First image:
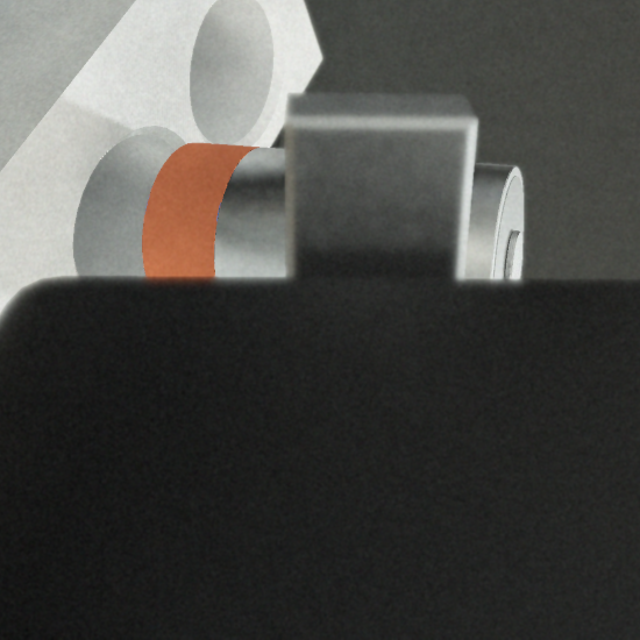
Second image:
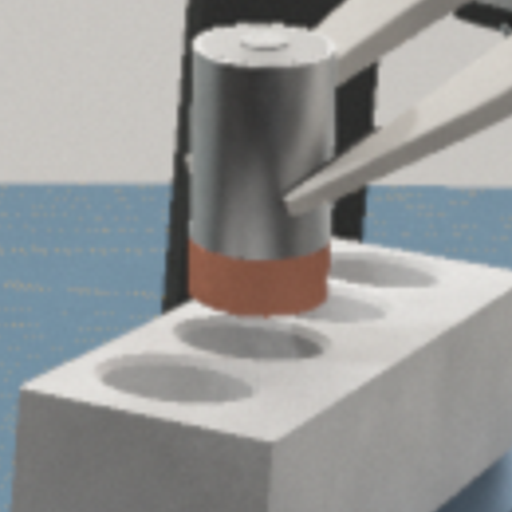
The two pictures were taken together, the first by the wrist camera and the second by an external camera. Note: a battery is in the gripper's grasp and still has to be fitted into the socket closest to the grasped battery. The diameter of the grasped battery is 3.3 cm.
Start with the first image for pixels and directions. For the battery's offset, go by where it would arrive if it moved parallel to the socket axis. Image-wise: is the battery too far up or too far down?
Too far up
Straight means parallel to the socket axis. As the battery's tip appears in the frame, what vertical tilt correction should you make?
Tip tilted up
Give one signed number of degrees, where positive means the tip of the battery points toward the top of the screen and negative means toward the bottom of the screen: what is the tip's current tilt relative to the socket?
-7.0
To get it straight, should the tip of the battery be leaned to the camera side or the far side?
Lean it 4.1° to the far side.
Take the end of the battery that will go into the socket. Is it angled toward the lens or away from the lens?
Toward the lens
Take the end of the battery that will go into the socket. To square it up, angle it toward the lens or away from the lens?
Away from the lens
